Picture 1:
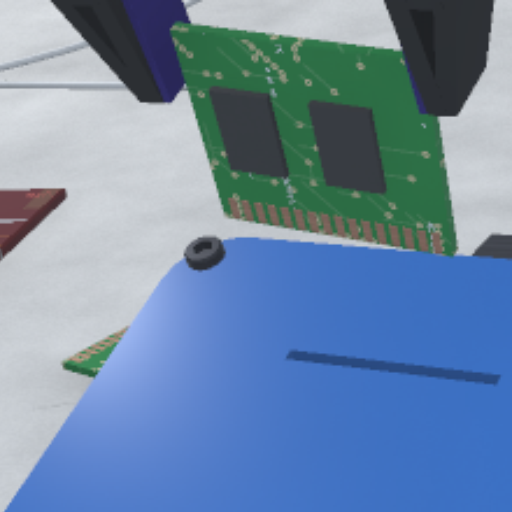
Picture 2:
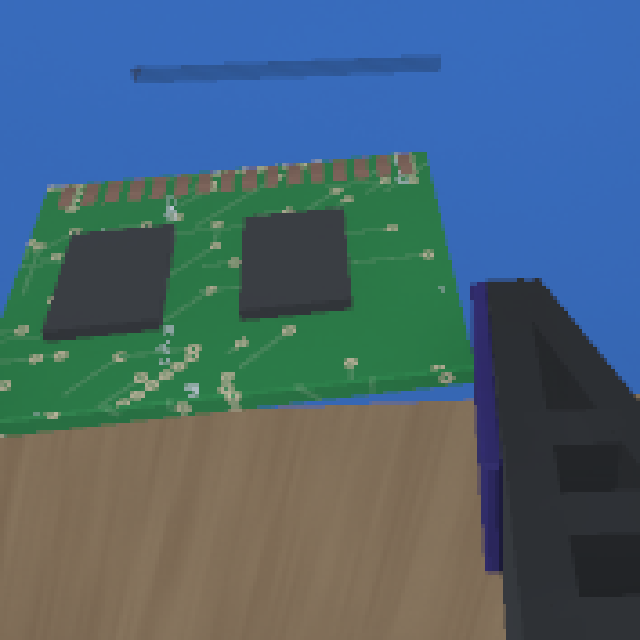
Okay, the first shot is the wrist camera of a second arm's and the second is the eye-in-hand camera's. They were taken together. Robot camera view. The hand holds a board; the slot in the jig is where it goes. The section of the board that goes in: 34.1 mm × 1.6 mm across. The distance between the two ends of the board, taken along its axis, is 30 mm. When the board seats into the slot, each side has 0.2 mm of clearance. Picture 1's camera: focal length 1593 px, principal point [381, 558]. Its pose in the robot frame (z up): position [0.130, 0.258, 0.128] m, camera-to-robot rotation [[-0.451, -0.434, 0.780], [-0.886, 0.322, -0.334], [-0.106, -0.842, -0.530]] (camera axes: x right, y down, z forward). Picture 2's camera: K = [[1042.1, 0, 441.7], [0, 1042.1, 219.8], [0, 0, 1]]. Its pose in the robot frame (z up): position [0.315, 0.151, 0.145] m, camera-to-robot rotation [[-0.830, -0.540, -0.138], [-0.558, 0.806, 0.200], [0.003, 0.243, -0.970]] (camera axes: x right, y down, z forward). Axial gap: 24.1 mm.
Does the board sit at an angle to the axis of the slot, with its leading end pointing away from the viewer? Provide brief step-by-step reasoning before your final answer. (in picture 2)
Leading end at [241, 175]
30 mm back along its center line: [226, 399]
If it were straight, that would be at [177, 403]
The difference has a component of 12.4 px toward the viewer
At about 10.78 px/mm, that's 12.4 / 10.78 = 1.2 mm
Its tail end leans asin(1.2 / 30) = 2° that way, so its leading end points away from the viewer
So: Yes
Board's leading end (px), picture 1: [338, 234]
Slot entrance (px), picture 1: [389, 366]
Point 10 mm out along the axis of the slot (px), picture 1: [372, 316]
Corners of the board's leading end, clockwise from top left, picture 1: [230, 211], [458, 250], [453, 258], [225, 218]
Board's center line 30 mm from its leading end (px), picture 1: [296, 43]
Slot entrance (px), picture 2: [286, 69]
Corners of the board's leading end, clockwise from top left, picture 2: [48, 185], [425, 150], [426, 164], [53, 200]
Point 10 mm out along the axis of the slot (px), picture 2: [275, 111]
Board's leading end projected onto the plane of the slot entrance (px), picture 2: [272, 63]
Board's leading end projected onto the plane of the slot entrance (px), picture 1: [383, 361]
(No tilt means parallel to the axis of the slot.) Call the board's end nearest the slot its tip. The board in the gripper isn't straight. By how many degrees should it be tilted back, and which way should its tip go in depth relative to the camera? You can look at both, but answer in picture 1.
4°, tip toward the camera
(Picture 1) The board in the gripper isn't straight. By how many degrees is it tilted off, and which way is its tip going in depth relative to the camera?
4°, tip away from the camera
